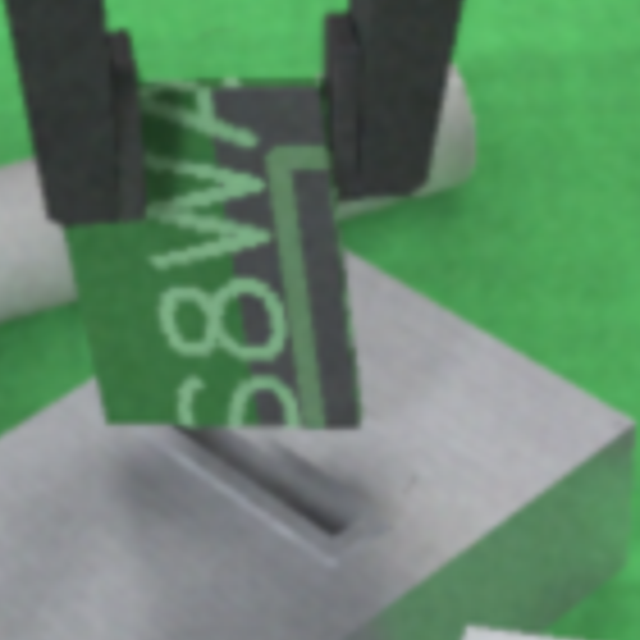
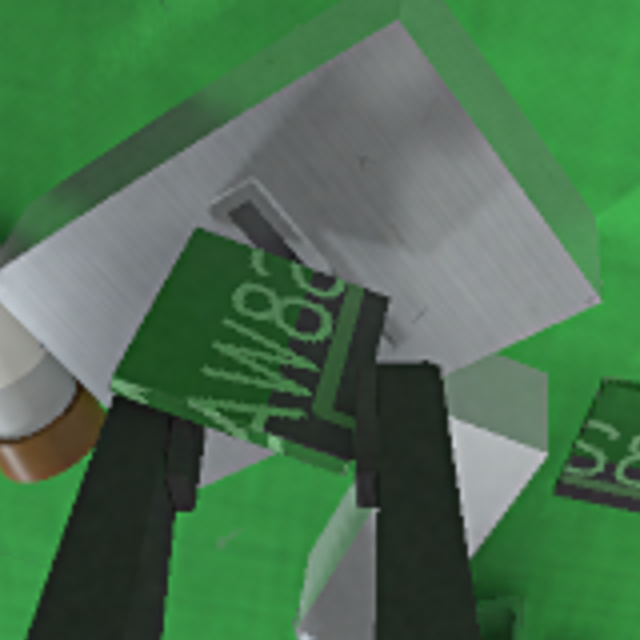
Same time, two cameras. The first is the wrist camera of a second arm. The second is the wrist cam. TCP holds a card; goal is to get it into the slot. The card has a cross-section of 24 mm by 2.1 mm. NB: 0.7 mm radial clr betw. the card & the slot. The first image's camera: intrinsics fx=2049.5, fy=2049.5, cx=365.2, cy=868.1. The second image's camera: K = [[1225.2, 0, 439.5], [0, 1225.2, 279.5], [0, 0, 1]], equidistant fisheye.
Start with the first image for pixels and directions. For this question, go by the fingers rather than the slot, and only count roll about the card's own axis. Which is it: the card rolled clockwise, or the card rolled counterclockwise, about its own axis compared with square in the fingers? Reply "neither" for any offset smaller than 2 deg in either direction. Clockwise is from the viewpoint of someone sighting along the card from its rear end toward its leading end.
clockwise
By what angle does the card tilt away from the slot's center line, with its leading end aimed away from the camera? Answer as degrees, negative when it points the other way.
-7.6
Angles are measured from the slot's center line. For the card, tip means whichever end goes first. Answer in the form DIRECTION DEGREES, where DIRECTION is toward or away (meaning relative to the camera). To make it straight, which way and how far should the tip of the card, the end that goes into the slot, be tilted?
away 7.6
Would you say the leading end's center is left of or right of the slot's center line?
left
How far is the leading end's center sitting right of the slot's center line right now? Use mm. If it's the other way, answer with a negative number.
-1.2
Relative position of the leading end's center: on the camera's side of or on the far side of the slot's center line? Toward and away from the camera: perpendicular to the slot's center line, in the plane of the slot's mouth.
far side
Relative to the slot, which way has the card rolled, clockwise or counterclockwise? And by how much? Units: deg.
counterclockwise, 36.3 deg
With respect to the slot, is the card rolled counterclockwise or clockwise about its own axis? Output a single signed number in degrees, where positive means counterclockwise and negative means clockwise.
36.3
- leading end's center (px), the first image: (233, 421)
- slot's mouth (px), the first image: (252, 462)
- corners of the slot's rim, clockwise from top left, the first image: (148, 410), (177, 392), (362, 518), (333, 538)
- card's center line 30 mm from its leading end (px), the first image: (180, 107)
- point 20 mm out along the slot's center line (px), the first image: (226, 281)
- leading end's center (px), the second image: (290, 268)
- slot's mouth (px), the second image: (304, 283)
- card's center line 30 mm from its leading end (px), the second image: (233, 415)
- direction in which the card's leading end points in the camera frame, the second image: [0.08, -0.47, 0.88]
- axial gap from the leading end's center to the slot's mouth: 2.1 mm
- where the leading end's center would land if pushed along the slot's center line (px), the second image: (293, 258)
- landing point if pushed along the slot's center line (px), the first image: (236, 439)
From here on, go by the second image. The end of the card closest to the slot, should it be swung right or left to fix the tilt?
It should be swung left.
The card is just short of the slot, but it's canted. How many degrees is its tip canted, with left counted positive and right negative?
-2.9°
